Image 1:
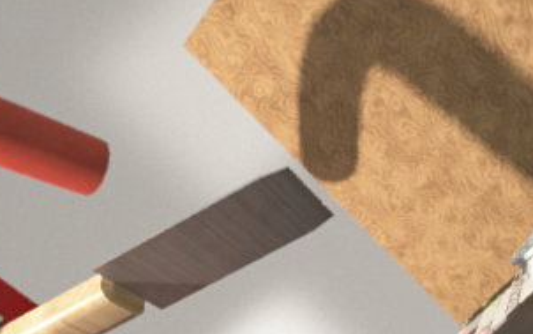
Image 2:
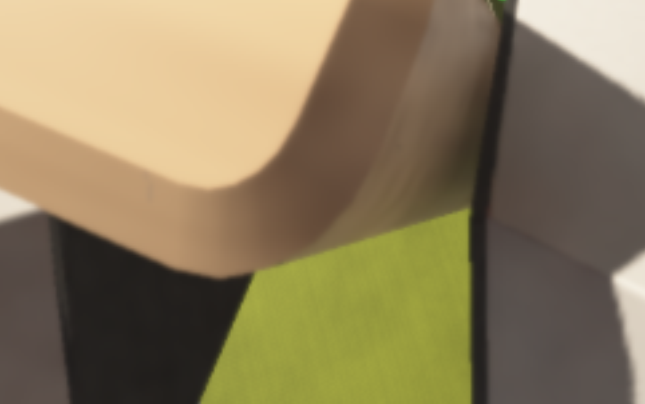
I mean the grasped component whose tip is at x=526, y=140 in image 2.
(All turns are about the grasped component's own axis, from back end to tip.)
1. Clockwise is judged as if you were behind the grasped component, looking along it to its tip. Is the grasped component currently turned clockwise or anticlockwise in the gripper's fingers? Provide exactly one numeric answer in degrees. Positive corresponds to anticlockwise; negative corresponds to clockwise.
-17.2
